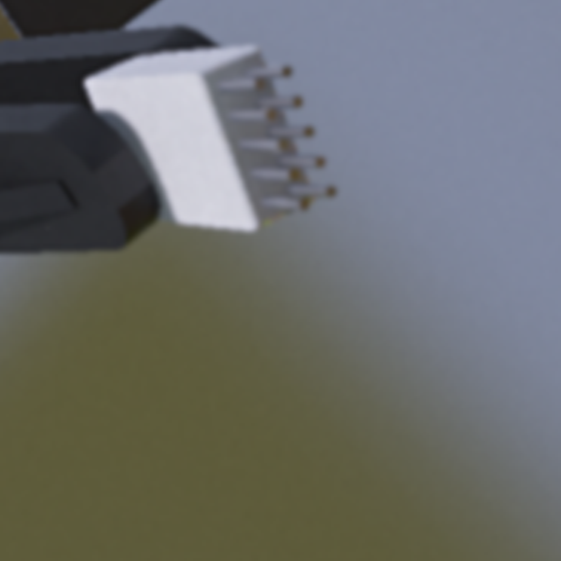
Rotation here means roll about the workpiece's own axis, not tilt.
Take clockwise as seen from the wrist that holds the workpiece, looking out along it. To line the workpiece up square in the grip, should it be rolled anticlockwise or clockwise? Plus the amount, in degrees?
13° clockwise

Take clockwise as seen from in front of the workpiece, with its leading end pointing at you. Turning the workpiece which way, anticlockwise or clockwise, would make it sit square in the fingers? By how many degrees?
13° anticlockwise

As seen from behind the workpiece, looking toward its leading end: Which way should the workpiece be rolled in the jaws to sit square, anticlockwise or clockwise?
clockwise

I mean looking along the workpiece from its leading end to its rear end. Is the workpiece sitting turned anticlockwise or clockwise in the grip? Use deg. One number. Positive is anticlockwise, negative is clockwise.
-13

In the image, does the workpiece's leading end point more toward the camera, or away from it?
toward
